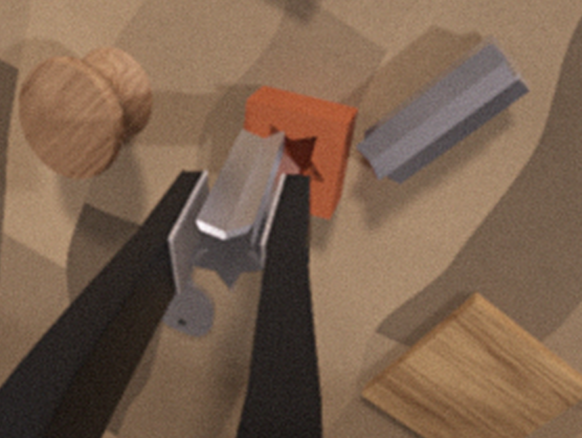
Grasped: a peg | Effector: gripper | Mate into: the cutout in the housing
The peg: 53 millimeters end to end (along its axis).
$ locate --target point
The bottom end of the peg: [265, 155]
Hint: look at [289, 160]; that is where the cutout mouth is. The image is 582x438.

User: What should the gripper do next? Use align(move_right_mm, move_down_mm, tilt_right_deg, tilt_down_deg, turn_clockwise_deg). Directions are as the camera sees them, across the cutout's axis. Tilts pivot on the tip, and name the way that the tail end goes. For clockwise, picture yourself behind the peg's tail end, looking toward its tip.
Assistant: align(2.3, 7.7, -11, -2, 9)
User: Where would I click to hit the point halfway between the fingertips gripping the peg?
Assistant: [246, 198]
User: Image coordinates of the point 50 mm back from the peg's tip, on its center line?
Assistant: [230, 249]
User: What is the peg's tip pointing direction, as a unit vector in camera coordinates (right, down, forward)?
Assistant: [0.02, -0.47, 0.88]
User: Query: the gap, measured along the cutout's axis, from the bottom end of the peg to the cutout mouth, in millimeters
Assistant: 15 mm
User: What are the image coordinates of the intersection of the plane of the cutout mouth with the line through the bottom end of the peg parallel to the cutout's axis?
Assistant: [280, 138]
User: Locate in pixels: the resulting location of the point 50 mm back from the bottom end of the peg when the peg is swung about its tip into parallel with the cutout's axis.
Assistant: [191, 239]
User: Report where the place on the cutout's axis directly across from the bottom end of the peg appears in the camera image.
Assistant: [273, 179]
